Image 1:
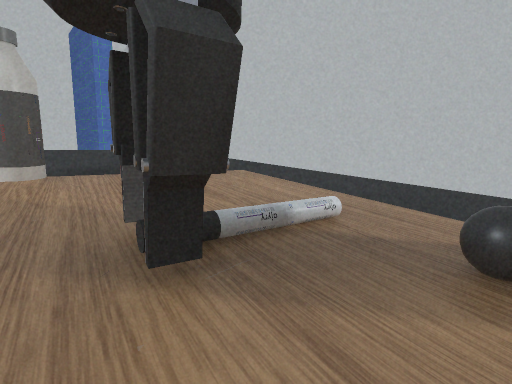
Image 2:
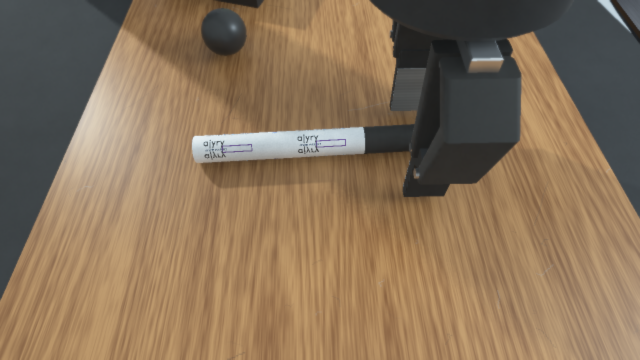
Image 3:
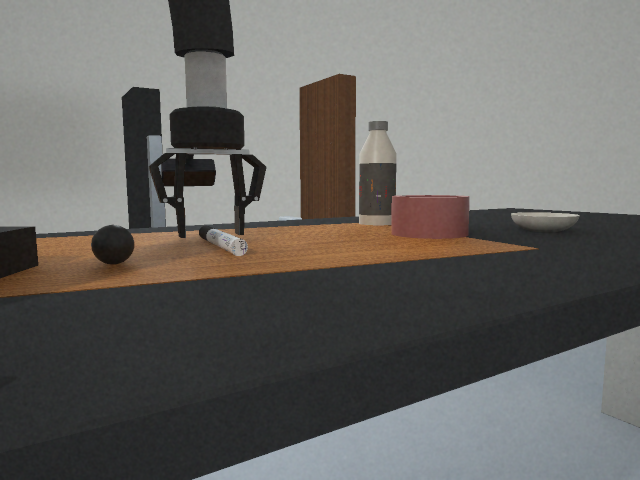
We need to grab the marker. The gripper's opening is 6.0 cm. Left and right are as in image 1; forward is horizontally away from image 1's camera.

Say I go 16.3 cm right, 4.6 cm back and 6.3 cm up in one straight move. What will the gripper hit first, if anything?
Nothing
